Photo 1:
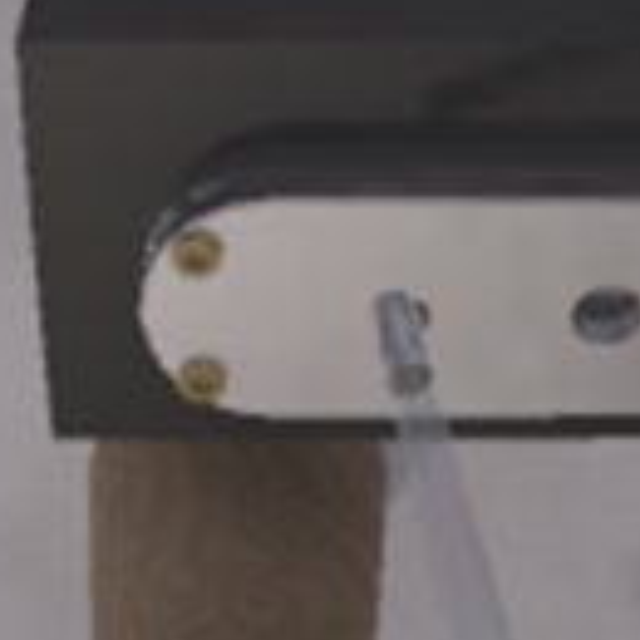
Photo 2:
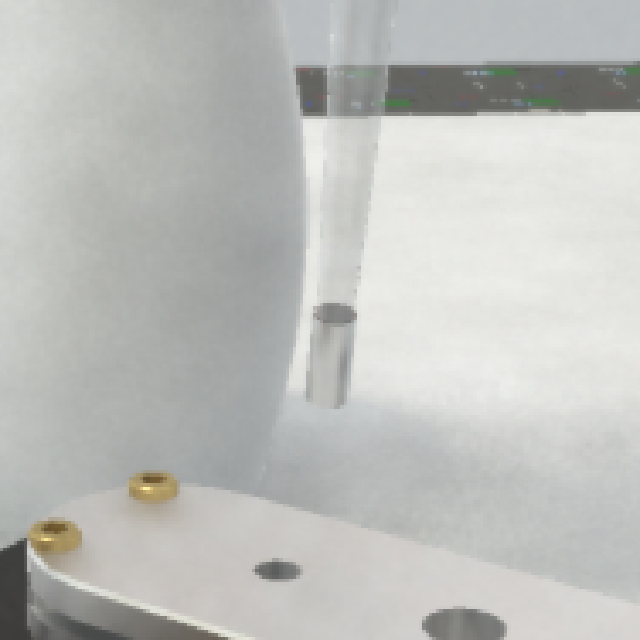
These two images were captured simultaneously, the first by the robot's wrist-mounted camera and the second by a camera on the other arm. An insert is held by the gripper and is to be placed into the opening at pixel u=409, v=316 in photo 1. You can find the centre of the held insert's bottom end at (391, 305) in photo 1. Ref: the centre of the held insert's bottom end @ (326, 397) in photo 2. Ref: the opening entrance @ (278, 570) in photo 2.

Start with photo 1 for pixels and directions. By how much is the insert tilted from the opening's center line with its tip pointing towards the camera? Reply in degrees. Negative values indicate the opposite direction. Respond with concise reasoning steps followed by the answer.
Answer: Tip at (391, 305)
30 mm back along its center line: (462, 583)
If it were straight, that would be at (406, 552)
The difference has a component of 40.6 px further from the camera
At about 9.31 px/mm, that's 40.6 / 9.31 = 4.4 mm
Its tail end leans asin(4.4 / 30) = 8° that way, so its tip points nearer to the camera
=> 8

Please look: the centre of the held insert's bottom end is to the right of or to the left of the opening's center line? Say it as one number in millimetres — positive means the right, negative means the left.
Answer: -1.5

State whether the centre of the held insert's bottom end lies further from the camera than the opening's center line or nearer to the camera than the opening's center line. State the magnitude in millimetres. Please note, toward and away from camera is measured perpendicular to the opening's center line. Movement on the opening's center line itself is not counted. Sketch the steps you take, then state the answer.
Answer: Photo 1: tip at (391, 305), opening at (409, 316)
Photo 2: tip at (326, 397), opening at (278, 570)
Let g be the gap along the axis, d the offset away from photo 1's camera, and s the offset to the right in photo 1
s ≈ -1.5 mm
In photo 1 it looks -1.0 mm out along the axis: 0.62 g + 0.79 d + 0.01 s = -1.0
In photo 2 it looks 15.9 mm out along the axis: 0.91 g - 0.37 d - 0.2 s = 15.9
Solving: g = 12.6 mm, d = -11.1 mm
=> Nearer, 11.1 mm

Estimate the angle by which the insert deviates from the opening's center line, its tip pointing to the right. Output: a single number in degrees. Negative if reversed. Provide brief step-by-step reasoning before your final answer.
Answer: Tip at (391, 305)
30 mm back along its center line: (462, 583)
If it were straight, that would be at (406, 552)
The difference has a component of 54.9 px to the right
At about 13.33 px/mm, that's 54.9 / 13.33 = 4.1 mm
Its tail end leans asin(4.1 / 30) = 8° that way, so its tip points to the left
=> -8
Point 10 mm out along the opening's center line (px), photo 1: (414, 385)
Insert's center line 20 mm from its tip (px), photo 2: (346, 197)
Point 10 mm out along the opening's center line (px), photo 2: (280, 466)
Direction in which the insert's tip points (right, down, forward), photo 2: [-0.07, 0.83, 0.56]
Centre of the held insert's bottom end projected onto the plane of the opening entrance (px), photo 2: (322, 524)
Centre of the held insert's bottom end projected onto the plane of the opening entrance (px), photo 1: (386, 220)

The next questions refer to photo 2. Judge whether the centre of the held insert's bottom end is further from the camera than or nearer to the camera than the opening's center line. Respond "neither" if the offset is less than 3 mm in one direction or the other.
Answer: Further

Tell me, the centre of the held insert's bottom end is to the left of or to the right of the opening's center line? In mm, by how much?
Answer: Right, 4.0 mm

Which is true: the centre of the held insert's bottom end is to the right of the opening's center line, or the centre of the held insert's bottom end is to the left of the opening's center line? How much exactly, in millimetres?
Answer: Right, 4.0 mm
